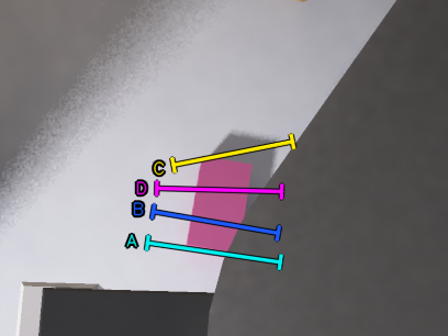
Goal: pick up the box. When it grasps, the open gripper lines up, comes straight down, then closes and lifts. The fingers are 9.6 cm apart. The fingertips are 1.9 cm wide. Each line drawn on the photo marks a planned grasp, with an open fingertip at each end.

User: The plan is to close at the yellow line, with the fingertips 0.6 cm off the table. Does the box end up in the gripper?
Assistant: No
